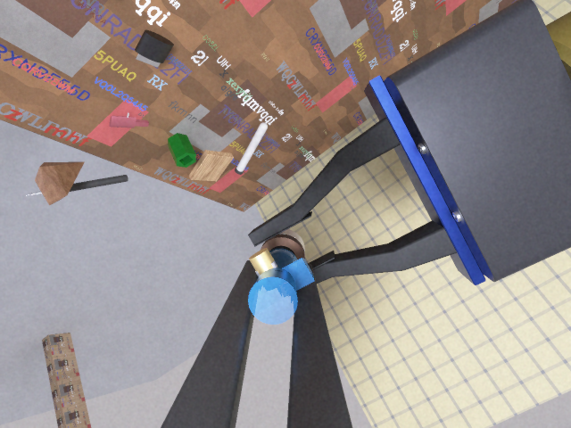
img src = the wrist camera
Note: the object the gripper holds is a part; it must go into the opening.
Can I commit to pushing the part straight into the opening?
Yes. It's lined up and straight, so guide it straight in.
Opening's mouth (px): (281, 260)
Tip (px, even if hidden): (280, 262)
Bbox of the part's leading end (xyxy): [269, 251, 291, 272]
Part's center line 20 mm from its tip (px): (278, 275)
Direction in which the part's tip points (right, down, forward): [0.04, -0.13, 0.99]
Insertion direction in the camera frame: [0.04, -0.13, 0.99]
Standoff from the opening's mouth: 3 mm
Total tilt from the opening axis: 0°
